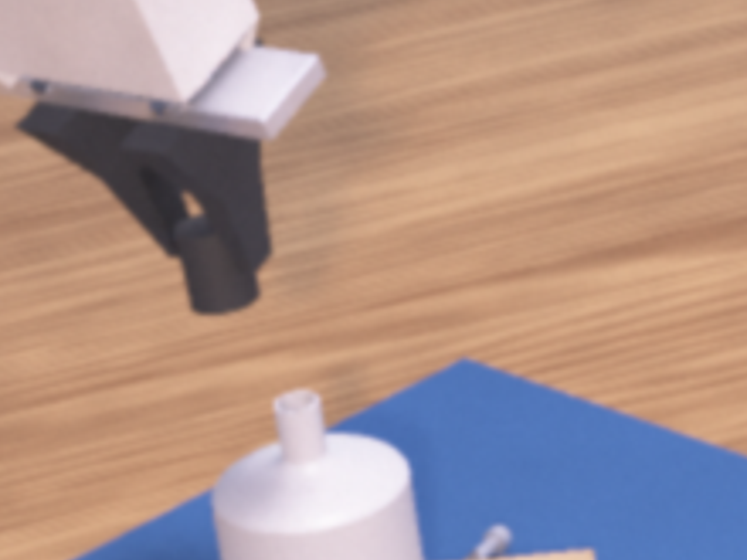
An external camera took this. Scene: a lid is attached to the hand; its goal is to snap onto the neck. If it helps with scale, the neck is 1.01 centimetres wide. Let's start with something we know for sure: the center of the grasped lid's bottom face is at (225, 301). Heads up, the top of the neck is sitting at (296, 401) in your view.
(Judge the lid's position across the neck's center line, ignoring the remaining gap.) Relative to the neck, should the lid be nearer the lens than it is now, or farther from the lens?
Nearer
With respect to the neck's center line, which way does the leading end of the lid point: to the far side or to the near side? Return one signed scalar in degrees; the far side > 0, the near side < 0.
-2
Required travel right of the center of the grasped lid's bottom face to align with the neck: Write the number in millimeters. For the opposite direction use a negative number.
11.6
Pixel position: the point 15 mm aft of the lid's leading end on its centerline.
(212, 239)
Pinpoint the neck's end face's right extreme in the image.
(319, 397)
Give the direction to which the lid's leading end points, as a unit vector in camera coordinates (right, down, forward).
[0.18, 0.94, 0.30]
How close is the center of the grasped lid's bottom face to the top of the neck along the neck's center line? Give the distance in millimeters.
21.8 mm
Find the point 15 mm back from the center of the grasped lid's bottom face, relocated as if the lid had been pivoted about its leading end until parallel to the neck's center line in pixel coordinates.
(215, 239)
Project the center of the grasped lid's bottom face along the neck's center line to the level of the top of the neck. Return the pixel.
(241, 390)
